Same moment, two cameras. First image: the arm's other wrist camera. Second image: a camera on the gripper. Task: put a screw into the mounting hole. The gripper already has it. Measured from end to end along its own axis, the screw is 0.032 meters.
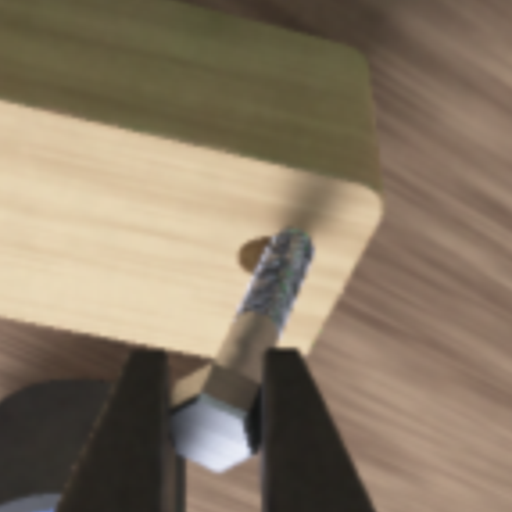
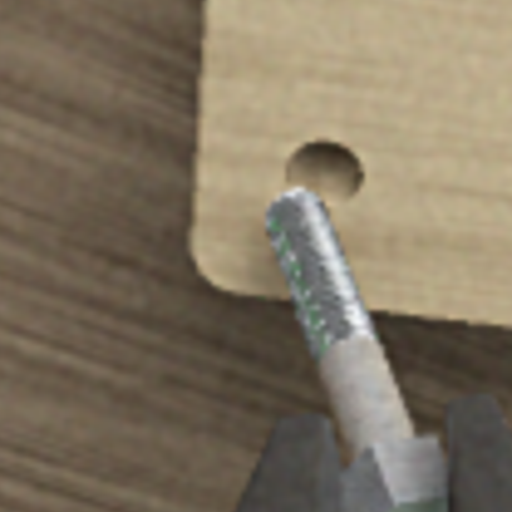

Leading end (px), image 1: x=293, y=247
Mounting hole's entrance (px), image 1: x=265, y=257
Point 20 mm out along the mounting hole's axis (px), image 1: x=270, y=404
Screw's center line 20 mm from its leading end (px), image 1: x=243, y=358
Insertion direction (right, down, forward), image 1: [0.00, -0.80, 0.60]
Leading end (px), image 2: x=293, y=211
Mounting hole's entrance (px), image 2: x=324, y=174
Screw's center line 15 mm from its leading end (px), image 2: x=346, y=351
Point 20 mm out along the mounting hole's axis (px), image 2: x=311, y=338
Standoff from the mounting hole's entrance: 0.9 mm
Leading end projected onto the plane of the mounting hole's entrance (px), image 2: x=294, y=204
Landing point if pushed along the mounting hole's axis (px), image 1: x=292, y=240
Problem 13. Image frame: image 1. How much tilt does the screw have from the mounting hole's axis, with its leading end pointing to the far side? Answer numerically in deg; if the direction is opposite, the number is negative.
+13.4
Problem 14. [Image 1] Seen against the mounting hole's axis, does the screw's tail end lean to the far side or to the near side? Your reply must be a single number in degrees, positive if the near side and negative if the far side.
+13.4
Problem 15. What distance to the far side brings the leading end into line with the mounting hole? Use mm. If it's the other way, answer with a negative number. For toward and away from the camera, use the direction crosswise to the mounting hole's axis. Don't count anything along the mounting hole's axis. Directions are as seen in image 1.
+2.2
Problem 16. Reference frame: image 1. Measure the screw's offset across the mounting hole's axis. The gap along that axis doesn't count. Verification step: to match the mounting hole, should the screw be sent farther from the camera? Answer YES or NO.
YES
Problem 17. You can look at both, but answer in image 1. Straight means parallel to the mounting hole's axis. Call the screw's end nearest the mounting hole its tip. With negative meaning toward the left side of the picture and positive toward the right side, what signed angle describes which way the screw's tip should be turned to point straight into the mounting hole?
-15.2°
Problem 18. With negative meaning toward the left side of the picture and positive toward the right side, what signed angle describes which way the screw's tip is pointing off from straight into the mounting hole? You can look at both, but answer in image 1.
+15.2°
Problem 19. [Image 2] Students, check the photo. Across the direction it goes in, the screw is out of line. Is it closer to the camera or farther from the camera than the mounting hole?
Farther
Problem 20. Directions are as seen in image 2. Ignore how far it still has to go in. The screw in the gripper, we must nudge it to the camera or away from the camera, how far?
To the camera, 3.1 mm.
